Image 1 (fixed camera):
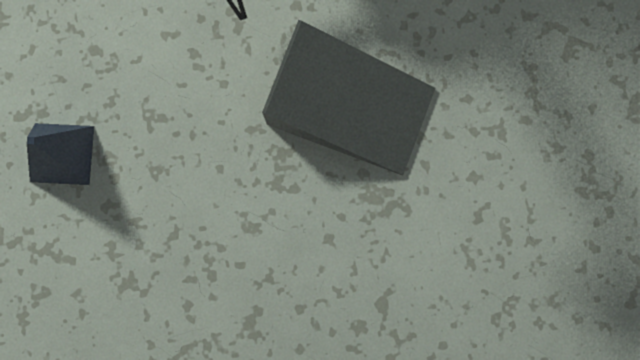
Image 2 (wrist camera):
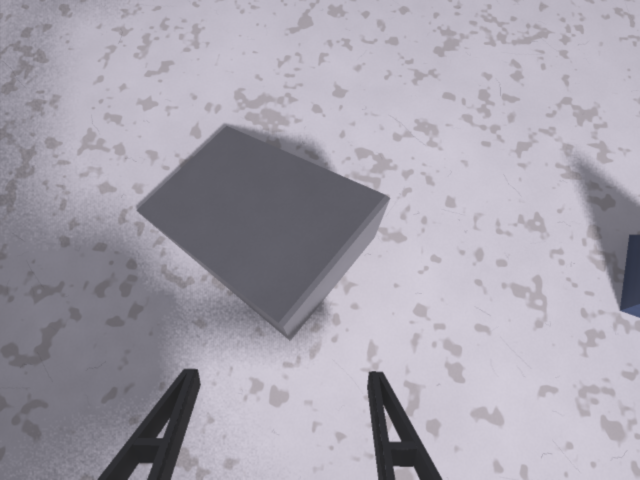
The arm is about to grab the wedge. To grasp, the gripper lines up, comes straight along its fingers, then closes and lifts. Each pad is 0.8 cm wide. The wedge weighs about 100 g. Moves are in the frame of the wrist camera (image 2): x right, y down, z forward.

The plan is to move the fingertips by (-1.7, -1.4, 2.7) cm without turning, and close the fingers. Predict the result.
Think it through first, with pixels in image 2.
Open fingertips: (177, 318) and (317, 320)
Their height above the table: 0.7 cm
Way in: clear.
The fingers overlap it by 1.2 cm from their tips.
They meet a corner or a slope.
That's too steep for friction to hold.
Answer: It slips out as the fingers close.

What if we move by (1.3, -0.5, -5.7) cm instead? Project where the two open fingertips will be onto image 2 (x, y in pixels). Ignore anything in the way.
(177, 450) and (470, 454)

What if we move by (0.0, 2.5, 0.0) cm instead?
(199, 451) and (367, 454)

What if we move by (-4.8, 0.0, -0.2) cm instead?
(49, 378) and (219, 381)
